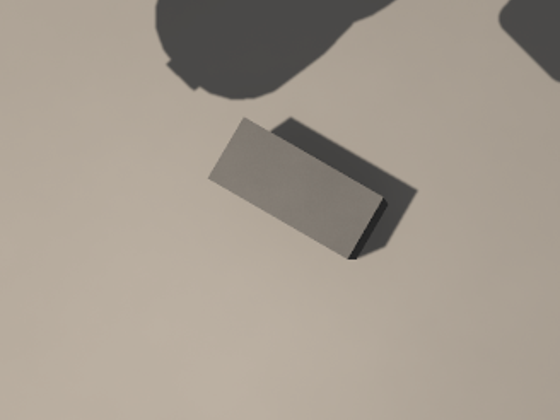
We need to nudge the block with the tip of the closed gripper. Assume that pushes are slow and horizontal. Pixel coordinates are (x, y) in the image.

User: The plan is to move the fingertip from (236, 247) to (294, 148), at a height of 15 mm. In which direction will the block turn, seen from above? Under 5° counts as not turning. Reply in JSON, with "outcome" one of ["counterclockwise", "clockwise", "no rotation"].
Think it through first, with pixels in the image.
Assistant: In the image, it goes mostly up.
The center of mass is at (303, 192).
The push's line passes left of the center of mass.
Pushing up, left of the center of mass, turns it clockwise.
Answer: {"outcome": "clockwise"}
